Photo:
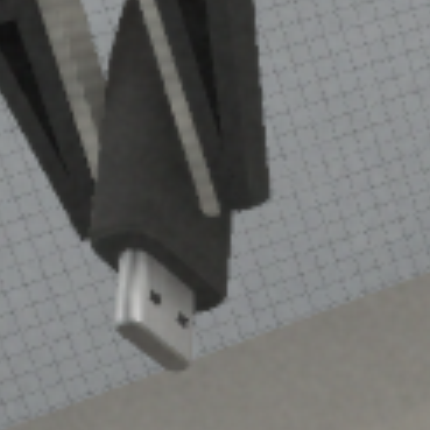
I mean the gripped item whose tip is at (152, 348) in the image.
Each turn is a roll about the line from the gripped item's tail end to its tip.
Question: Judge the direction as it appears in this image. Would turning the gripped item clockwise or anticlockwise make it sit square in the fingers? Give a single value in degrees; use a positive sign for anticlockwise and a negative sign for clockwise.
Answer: -7
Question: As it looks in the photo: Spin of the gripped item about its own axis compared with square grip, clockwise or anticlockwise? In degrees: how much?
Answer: anticlockwise, 7°
